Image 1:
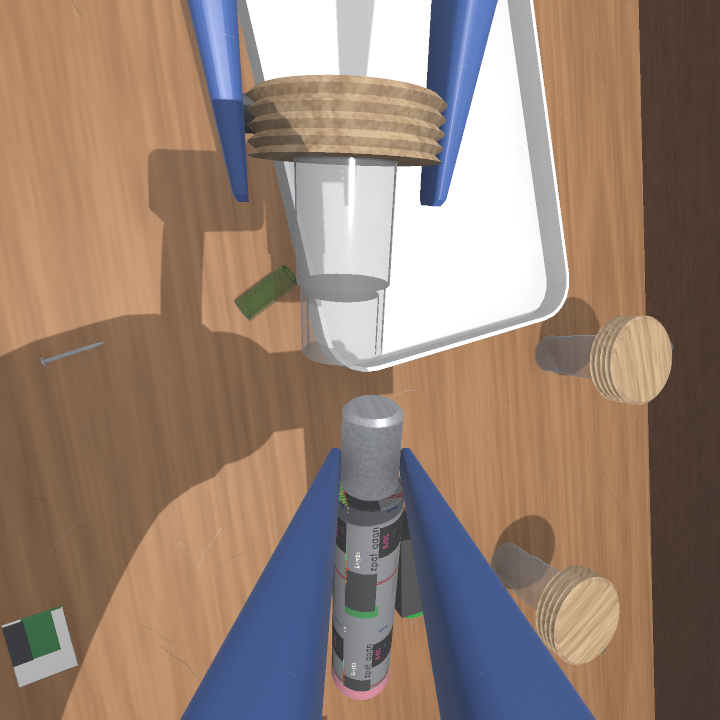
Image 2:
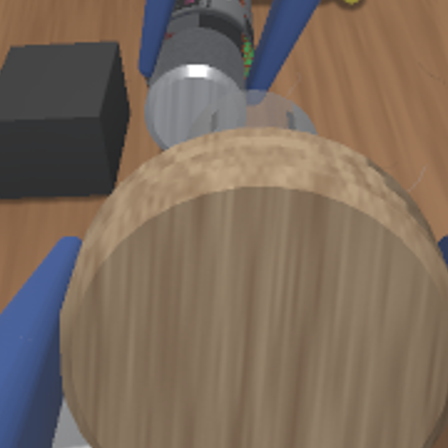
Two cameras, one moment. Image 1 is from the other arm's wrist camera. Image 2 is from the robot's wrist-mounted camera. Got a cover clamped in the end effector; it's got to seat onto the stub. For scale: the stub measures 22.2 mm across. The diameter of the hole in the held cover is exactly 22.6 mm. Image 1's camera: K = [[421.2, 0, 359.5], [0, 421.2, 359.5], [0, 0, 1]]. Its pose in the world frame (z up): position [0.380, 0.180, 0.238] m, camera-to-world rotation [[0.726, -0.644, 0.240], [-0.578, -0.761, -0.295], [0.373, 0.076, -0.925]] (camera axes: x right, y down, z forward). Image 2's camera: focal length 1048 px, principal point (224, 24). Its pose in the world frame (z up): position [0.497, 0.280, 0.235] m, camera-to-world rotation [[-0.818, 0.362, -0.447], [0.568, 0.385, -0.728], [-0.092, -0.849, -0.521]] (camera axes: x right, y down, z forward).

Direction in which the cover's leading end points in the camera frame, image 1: [-0.03, 0.93, 0.38]
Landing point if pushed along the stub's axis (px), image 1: (341, 411)
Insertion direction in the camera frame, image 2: [0.01, -0.26, 0.97]
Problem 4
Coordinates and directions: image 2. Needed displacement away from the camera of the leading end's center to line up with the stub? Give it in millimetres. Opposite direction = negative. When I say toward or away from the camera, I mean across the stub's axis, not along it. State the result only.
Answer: 0.8
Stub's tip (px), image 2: (195, 116)
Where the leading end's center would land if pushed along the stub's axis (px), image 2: (250, 114)
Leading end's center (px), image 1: (342, 350)
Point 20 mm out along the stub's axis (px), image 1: (375, 354)
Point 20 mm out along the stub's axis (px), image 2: (191, 151)
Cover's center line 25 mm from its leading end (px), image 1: (343, 274)
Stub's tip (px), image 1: (372, 406)
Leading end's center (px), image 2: (252, 154)
